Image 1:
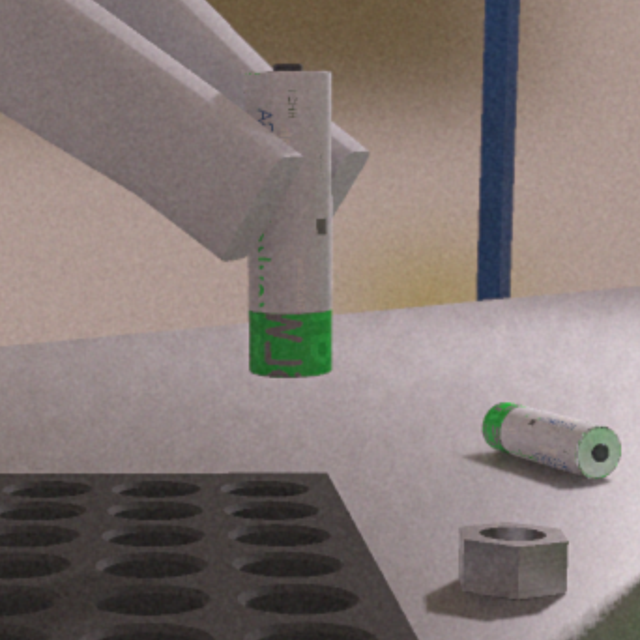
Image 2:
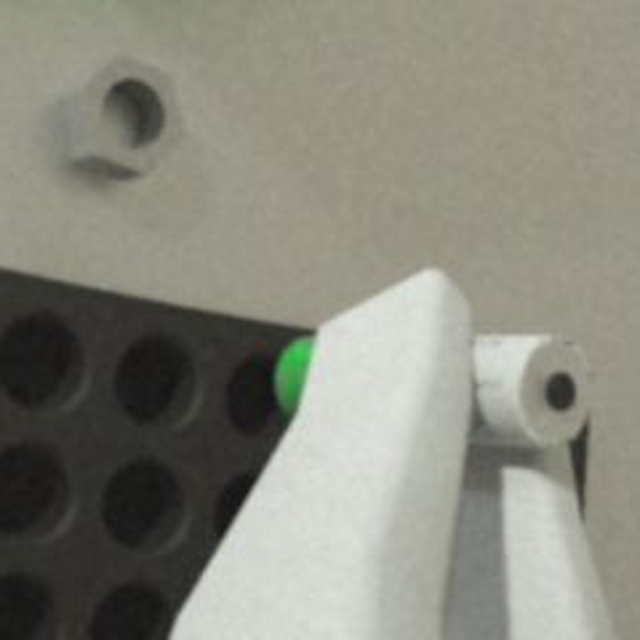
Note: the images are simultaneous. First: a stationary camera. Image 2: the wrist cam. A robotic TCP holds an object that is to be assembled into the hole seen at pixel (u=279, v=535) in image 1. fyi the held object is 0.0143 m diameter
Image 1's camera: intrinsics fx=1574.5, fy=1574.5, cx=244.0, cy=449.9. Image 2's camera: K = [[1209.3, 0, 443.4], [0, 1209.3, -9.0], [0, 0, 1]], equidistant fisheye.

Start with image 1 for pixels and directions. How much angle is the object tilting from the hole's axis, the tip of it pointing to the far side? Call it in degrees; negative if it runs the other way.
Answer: +3
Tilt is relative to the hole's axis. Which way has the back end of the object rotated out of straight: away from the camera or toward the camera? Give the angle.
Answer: Toward the camera, 3°
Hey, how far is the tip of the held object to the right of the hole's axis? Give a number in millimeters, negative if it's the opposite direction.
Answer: +1.7
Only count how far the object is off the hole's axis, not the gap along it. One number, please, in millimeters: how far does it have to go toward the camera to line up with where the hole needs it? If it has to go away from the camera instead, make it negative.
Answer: +8.9 mm
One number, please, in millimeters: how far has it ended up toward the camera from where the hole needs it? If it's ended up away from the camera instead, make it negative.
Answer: -8.9 mm
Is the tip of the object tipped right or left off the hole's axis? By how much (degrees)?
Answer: right, 1 deg
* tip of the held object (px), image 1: (290, 372)
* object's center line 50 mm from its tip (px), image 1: (287, 71)
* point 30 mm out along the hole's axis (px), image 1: (281, 357)
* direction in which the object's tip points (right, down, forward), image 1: [0.02, 0.98, 0.21]
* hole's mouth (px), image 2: (266, 399)
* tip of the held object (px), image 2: (311, 381)
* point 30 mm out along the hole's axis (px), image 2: (369, 402)
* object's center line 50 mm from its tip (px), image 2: (557, 391)
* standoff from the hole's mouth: 26.6 mm
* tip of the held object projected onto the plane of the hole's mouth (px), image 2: (224, 380)
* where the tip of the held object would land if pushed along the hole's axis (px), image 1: (289, 524)
